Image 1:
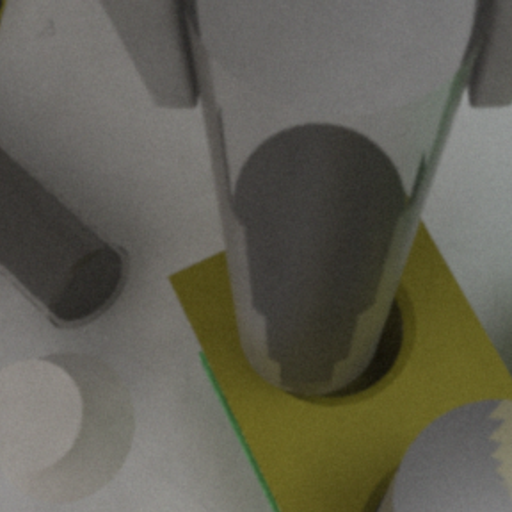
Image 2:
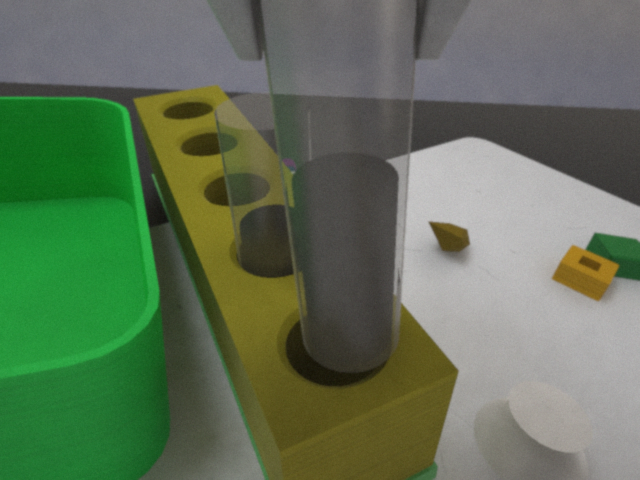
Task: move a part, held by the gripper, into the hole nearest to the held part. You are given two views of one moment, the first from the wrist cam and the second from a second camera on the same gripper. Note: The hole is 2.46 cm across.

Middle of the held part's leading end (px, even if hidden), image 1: [309, 328]
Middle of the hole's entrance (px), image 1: [333, 325]
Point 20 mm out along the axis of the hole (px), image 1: [333, 279]
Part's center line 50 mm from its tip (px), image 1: [321, 179]
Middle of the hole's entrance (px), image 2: [334, 339]
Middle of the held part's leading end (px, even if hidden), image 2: [350, 334]
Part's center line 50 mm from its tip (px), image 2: [343, 154]
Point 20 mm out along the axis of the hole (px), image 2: [334, 280]
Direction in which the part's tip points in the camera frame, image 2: [0.06, 0.78, 0.62]
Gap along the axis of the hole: 0.7 mm
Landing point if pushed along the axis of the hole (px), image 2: [350, 336]
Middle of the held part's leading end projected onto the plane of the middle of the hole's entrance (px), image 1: [309, 330]
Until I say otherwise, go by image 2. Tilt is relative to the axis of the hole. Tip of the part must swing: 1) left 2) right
1
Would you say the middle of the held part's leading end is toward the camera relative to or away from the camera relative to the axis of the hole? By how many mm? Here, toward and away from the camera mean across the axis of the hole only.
Away, 0.9 mm
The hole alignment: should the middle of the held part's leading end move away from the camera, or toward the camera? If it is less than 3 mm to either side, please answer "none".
none
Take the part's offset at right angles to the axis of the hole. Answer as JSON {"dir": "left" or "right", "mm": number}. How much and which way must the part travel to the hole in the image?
{"dir": "left", "mm": 4.1}
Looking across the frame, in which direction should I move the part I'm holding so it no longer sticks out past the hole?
To the left.
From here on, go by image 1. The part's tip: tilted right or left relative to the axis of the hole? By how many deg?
Left, 3°
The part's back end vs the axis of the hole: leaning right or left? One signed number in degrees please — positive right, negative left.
+3
